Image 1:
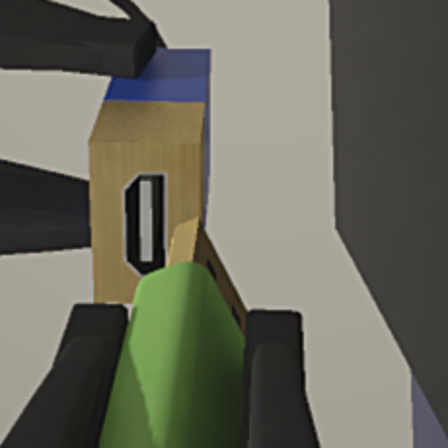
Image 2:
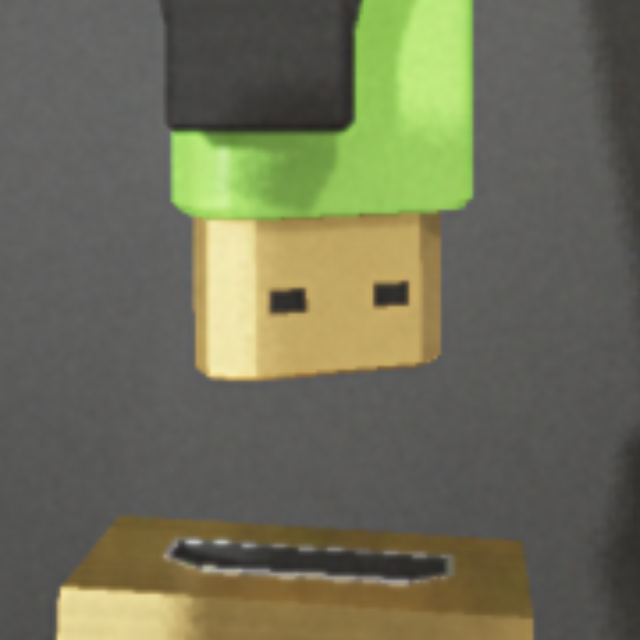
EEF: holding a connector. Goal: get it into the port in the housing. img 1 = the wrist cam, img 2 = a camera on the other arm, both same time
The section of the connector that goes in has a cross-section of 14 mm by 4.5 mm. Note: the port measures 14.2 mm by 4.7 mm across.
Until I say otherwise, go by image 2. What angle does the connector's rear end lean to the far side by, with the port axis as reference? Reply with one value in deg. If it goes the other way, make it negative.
-1

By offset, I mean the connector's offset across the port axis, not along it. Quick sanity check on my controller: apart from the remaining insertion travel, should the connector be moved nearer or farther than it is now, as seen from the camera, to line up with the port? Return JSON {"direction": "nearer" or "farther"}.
{"direction": "nearer"}

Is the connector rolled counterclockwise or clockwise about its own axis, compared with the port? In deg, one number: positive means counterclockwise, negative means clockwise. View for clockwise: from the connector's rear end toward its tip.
26

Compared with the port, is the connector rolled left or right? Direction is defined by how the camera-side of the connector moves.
Right

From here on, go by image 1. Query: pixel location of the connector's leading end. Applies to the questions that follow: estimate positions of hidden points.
(207, 274)

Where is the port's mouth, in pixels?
(145, 225)

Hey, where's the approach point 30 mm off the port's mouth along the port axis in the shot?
(101, 443)

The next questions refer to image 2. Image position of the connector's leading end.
(325, 367)

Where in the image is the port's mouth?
(308, 562)

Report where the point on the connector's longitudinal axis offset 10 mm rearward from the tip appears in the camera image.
(324, 191)

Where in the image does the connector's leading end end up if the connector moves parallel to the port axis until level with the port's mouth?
(318, 520)

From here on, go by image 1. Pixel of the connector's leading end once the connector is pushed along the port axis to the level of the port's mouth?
(211, 225)

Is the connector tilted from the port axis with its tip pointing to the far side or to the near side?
Far side

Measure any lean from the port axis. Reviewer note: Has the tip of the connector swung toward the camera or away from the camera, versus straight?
The tip has swung 3° away from the camera.
